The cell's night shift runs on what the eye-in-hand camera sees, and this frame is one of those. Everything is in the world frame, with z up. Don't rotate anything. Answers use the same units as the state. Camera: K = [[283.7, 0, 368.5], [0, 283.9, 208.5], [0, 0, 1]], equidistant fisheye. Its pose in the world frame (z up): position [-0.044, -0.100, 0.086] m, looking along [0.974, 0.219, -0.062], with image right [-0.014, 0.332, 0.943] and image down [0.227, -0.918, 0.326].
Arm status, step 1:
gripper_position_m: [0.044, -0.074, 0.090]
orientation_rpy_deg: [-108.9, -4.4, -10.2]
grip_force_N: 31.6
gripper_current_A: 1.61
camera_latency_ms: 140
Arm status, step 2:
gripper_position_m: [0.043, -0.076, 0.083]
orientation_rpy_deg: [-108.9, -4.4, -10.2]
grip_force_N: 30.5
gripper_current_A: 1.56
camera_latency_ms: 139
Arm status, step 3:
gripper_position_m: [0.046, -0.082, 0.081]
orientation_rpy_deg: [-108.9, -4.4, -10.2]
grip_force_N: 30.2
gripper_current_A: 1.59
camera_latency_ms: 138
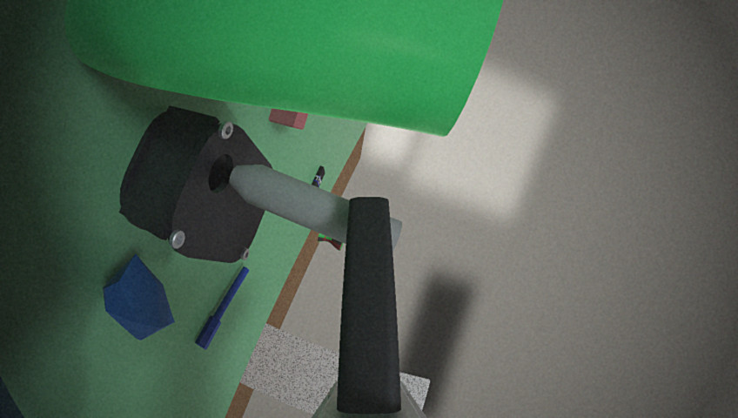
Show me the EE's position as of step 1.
[0.044, -0.074, 0.090]
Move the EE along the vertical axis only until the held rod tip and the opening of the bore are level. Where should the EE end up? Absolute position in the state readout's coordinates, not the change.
[0.046, -0.082, 0.075]
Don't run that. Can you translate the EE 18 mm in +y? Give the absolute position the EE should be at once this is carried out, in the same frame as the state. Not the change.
[0.046, -0.064, 0.081]
